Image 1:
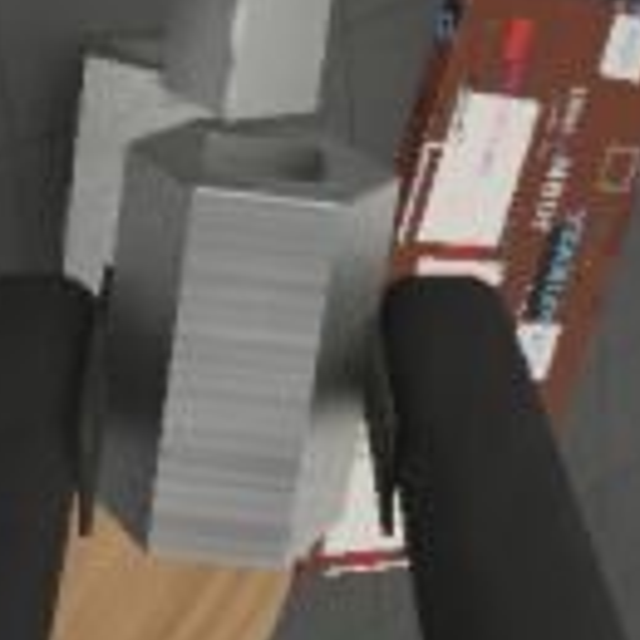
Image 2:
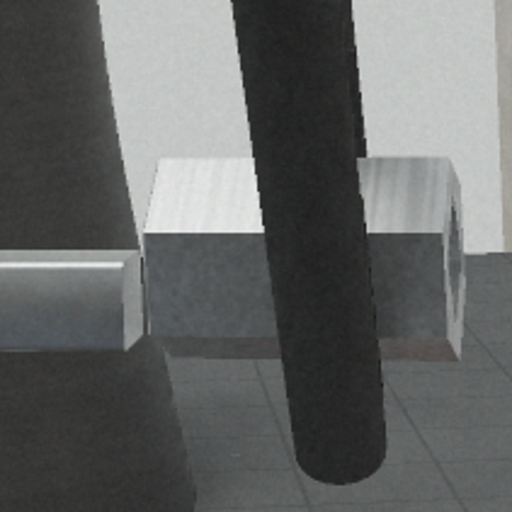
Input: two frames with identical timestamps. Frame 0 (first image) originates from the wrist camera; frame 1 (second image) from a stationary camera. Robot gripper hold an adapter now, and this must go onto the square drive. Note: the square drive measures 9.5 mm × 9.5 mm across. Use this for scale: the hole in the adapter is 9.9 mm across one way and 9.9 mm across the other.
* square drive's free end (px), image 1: (238, 98)
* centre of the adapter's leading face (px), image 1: (264, 157)
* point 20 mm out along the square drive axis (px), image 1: (211, 324)
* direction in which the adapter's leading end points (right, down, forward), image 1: [0.13, -0.95, -0.30]
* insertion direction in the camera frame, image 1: [0.11, -0.94, -0.31]
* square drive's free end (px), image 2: (132, 299)
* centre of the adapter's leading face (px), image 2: (163, 259)
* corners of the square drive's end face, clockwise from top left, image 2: (121, 263), (139, 248), (143, 334), (125, 352)
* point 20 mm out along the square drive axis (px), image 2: (316, 299)
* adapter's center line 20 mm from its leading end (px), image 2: (348, 259)
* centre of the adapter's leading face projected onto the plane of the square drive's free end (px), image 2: (130, 259)
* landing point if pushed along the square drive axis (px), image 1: (270, 114)

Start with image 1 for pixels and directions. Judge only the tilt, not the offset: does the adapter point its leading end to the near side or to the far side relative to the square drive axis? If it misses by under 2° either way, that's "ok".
ok

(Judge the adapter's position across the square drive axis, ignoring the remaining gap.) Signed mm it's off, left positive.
-2.7 mm

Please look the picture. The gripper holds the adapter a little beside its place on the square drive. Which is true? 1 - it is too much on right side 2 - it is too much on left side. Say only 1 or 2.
1

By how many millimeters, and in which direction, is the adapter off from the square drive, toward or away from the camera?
3.4 mm toward the camera
